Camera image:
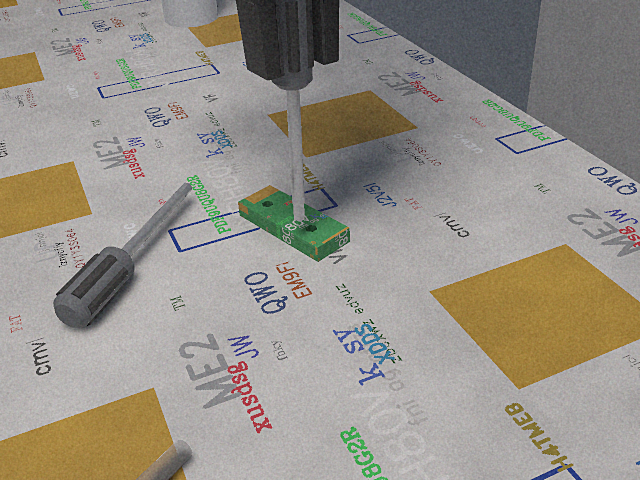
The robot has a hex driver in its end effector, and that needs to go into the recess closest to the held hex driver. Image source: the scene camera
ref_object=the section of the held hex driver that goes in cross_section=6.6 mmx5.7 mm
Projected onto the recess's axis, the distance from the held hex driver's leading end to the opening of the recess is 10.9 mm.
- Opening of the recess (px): [311, 228]
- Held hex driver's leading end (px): [299, 218]
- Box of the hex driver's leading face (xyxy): [293, 216, 304, 221]
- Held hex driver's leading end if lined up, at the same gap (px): [310, 212]

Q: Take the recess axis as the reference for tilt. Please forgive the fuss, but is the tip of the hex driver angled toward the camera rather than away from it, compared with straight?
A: Yes

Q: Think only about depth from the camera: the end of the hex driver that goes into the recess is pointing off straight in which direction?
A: Toward the camera

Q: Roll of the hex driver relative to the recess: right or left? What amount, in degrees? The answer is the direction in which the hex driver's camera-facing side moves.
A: Hard to tell from this view: somewhere between 41 deg left and 7 deg left. A closer look or another angle would help.

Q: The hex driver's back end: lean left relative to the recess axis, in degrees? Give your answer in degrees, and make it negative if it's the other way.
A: -1

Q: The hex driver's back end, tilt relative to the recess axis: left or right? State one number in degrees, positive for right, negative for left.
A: +1

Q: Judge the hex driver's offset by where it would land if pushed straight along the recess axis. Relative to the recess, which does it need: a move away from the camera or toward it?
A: away

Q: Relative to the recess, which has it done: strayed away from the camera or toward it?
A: toward

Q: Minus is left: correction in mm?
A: 6.0 mm

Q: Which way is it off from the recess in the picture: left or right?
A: Left
